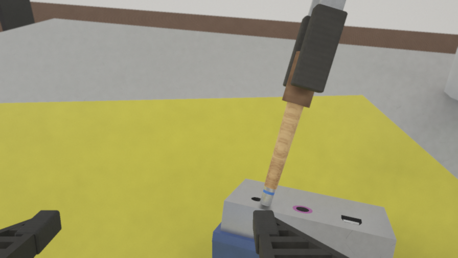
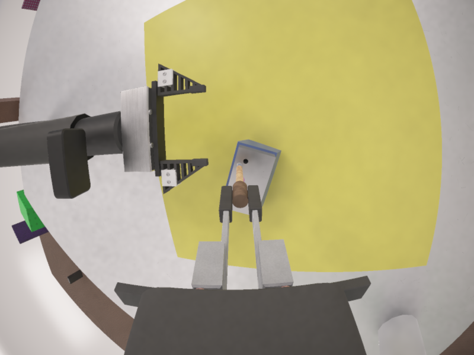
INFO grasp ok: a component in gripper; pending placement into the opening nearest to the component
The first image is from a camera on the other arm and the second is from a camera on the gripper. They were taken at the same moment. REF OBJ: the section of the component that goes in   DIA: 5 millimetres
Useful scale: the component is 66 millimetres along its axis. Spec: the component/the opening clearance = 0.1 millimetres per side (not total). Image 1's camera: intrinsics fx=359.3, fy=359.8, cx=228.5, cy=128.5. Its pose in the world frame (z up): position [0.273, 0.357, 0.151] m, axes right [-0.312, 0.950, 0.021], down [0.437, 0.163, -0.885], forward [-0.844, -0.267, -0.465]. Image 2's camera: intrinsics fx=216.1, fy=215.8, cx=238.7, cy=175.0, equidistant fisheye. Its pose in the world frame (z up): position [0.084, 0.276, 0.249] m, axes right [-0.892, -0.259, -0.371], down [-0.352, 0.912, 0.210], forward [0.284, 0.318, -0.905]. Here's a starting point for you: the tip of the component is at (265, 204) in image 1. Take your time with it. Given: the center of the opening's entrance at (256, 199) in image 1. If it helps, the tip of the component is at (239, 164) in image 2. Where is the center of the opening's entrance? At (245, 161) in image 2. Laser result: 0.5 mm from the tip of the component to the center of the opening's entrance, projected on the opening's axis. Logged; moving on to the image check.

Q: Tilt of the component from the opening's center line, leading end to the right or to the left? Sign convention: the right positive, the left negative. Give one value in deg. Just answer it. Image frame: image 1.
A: -8
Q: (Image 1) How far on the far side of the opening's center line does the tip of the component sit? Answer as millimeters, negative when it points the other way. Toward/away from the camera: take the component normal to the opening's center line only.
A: -6.0
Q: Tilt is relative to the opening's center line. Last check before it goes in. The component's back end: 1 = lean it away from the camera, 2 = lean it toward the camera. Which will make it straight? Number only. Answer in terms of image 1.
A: 2
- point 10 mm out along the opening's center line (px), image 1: (259, 178)
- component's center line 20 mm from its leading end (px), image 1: (278, 160)
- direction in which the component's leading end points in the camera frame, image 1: [-0.28, 0.96, 0.10]
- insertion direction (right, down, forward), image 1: [-0.12, 0.98, 0.16]
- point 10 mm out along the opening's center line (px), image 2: (245, 164)
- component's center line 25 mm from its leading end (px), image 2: (239, 175)
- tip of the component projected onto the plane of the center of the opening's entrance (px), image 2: (239, 164)
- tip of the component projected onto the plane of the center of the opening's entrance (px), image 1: (264, 205)
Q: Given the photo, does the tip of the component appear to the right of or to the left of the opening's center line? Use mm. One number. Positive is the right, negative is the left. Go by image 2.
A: -5.9
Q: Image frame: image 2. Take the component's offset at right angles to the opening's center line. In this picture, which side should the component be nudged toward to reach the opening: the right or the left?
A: It should be nudged toward the right.
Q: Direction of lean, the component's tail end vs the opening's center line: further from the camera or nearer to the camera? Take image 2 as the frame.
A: further
